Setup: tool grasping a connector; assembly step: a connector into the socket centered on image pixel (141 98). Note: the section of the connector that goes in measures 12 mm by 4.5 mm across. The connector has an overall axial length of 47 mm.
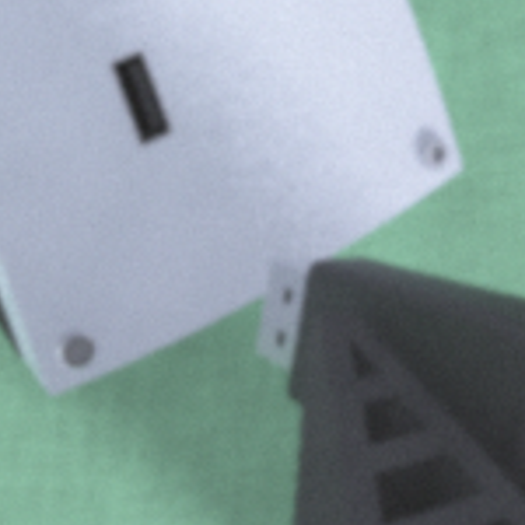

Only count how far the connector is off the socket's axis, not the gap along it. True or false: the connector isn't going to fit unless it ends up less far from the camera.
True

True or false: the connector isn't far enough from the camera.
False

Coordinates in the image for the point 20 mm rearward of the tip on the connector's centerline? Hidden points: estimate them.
(367,345)

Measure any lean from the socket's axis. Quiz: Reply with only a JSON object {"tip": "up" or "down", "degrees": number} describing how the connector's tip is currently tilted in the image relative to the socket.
{"tip": "up", "degrees": 2}

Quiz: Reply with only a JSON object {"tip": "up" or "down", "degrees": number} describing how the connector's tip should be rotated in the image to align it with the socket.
{"tip": "down", "degrees": 2}

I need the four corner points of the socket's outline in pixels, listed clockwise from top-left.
(110,63), (141,51), (171,131), (141,145)

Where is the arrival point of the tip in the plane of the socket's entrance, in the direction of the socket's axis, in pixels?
(222,283)

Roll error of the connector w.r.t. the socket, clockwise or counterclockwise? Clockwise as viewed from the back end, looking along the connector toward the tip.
clockwise

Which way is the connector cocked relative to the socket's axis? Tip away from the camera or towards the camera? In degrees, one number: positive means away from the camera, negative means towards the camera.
-1

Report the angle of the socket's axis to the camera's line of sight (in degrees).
19

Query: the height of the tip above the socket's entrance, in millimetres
17.2

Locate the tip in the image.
(278,305)

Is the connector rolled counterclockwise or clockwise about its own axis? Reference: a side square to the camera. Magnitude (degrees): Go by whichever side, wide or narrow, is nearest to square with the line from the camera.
23° counterclockwise

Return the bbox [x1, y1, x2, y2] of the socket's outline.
[110, 51, 171, 145]
